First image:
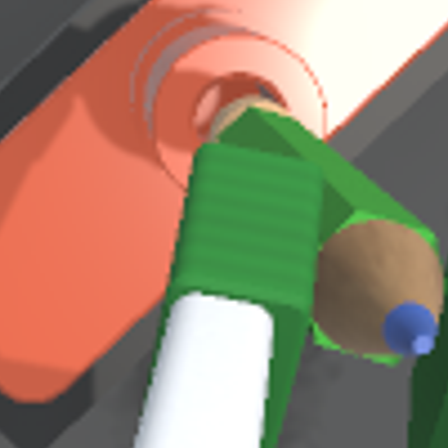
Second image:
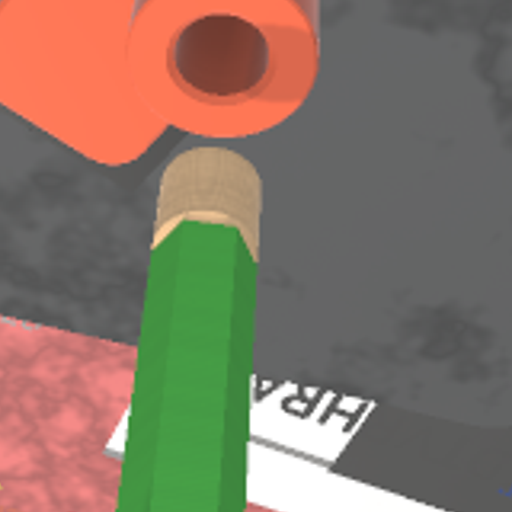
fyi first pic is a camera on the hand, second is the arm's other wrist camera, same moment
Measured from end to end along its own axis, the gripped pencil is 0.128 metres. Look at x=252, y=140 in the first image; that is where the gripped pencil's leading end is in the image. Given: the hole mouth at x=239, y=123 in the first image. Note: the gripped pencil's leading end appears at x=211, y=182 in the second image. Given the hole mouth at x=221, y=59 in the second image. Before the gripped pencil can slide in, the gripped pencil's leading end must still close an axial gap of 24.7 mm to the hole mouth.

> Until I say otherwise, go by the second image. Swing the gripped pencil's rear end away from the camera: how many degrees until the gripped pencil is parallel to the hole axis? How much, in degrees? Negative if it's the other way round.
0
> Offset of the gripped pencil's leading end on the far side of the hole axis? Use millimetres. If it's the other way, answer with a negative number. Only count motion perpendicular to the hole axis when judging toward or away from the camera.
0
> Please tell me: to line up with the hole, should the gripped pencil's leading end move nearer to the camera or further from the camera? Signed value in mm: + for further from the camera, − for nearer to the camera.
0
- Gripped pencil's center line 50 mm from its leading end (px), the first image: x=292, y=188
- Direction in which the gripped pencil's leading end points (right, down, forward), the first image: [-0.11, -0.11, 0.99]
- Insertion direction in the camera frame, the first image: [-0.11, -0.11, 0.99]
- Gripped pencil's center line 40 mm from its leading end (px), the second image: x=185, y=463
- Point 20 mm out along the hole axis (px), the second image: x=212, y=157
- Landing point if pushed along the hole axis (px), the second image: x=222, y=59
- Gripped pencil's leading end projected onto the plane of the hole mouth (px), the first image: x=238, y=123
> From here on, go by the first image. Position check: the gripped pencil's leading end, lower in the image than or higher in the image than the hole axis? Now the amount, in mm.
0 mm
